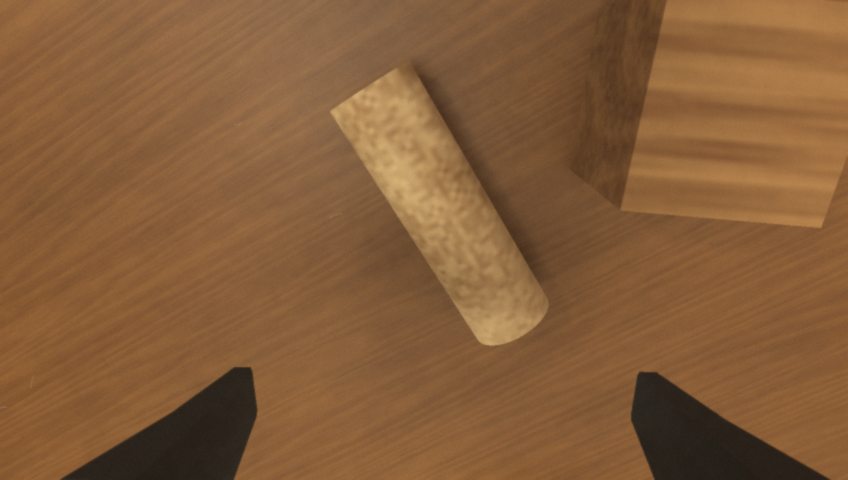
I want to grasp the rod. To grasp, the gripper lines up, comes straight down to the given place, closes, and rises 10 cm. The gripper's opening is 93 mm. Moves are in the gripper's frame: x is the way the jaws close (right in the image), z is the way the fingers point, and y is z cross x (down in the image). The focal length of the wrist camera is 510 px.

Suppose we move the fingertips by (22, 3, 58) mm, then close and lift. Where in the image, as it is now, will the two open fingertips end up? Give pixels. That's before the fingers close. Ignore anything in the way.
(371, 299) and (635, 302)

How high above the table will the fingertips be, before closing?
28 mm

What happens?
It slips out of the fingers as they lift.
